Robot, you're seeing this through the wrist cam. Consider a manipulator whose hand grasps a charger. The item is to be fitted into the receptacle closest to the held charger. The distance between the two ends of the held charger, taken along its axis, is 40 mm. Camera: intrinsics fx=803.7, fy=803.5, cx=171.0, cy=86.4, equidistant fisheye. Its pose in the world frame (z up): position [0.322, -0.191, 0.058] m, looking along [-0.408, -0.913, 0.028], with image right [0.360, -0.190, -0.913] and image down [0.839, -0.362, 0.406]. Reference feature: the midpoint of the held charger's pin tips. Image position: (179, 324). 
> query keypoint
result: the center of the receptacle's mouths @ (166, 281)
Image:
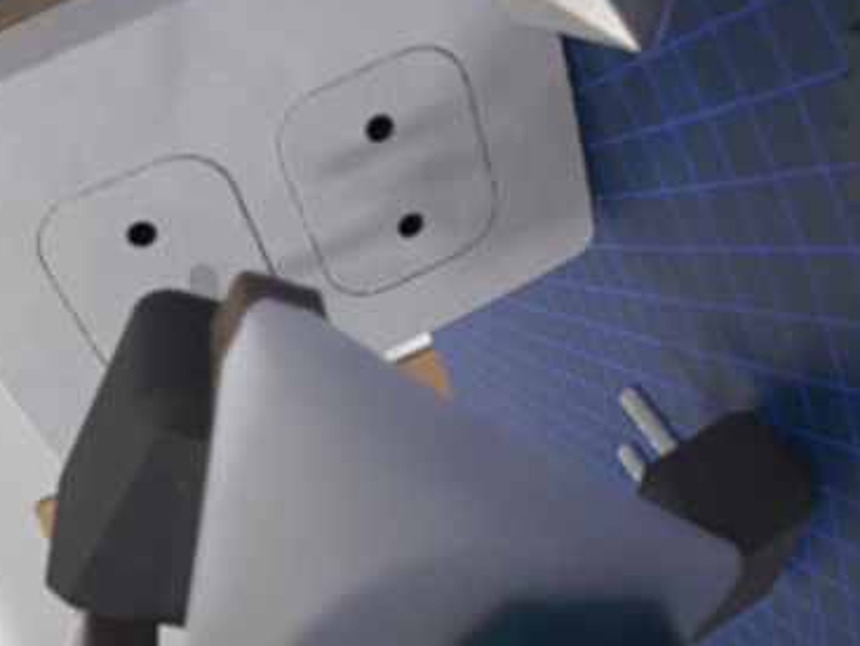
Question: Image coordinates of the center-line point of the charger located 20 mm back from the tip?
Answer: (180, 422)

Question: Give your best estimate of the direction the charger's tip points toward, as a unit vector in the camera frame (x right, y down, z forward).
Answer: [0.00, -0.37, 0.93]

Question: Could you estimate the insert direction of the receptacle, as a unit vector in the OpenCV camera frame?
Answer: [-0.12, -0.33, 0.94]

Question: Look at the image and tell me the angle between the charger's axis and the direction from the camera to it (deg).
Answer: 39°

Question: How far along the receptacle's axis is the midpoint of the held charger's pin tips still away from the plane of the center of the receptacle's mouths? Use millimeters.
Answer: 10.9 mm

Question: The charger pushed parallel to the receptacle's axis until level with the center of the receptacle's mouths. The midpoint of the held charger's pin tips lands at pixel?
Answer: (170, 284)

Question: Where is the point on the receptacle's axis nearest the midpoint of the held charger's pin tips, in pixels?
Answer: (175, 321)

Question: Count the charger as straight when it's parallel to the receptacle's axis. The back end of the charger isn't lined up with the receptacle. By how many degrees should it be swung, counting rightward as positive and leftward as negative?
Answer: +7°

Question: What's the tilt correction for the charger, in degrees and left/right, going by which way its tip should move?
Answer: 7° left

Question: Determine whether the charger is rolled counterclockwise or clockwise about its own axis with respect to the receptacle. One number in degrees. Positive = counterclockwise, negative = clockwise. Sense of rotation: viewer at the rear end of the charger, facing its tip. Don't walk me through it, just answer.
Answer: -43

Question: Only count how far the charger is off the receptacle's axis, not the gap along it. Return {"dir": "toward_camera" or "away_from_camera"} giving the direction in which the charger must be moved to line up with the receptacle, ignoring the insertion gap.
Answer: {"dir": "toward_camera"}

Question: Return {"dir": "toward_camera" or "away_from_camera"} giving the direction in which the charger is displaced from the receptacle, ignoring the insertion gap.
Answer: {"dir": "away_from_camera"}

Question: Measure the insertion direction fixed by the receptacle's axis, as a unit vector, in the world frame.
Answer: [-0.70, -0.71, 0.00]

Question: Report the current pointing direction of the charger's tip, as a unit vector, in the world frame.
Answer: [-0.69, -0.71, -0.12]

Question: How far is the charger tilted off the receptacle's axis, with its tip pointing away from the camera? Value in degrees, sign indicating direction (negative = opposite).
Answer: -1

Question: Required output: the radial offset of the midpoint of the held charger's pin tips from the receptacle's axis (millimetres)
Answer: 0.9 mm
